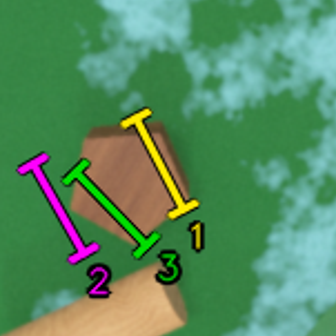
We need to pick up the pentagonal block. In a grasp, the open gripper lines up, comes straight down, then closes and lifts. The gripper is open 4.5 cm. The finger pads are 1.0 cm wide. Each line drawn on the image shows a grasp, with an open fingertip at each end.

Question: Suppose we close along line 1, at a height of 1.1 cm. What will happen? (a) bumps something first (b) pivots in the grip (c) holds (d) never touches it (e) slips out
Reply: c
